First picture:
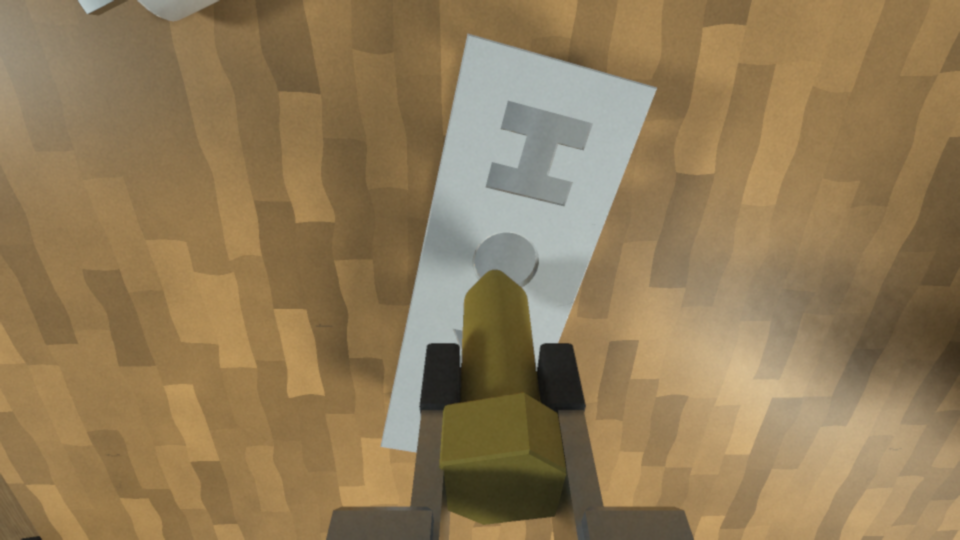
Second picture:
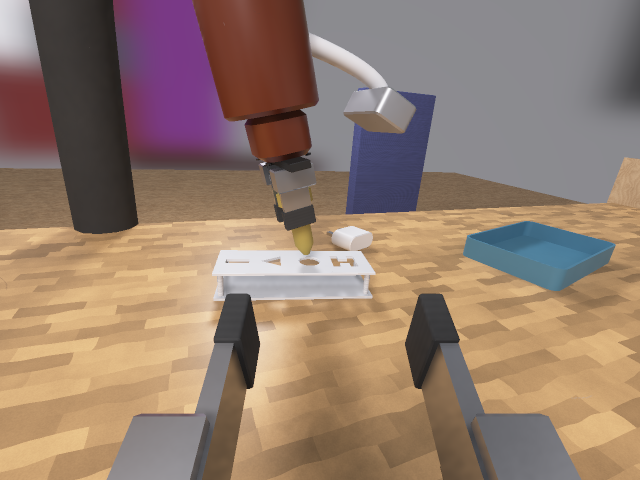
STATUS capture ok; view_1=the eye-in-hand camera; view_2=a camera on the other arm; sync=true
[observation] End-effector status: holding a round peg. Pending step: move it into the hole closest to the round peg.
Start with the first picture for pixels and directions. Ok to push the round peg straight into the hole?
No. Tilt the round peg's back end 4 degrees right and 14 degrees towards the camera, pivoting on its tip. Move the round peg 4 mm right and 1 mm towards the camera. Then guide it straight in.

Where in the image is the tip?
(494, 278)

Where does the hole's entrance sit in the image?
(505, 262)

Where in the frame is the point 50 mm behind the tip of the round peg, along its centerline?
(501, 437)

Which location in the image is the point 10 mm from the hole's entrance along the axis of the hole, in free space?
(508, 277)

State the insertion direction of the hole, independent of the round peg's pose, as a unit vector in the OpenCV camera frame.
[-0.03, -0.43, 0.90]

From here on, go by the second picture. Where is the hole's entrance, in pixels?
(309, 261)

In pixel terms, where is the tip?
(306, 253)

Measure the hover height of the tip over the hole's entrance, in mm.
6 mm

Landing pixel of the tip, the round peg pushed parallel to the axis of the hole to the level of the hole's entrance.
(306, 259)

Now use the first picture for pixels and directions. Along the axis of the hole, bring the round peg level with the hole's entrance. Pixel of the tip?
(493, 268)

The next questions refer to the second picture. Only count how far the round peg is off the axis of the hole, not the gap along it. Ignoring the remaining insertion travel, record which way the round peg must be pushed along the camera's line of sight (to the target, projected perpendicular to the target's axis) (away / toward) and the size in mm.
Toward, 3 mm

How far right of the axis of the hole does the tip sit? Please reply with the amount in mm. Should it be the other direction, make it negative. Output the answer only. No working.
-3

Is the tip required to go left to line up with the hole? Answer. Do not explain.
no
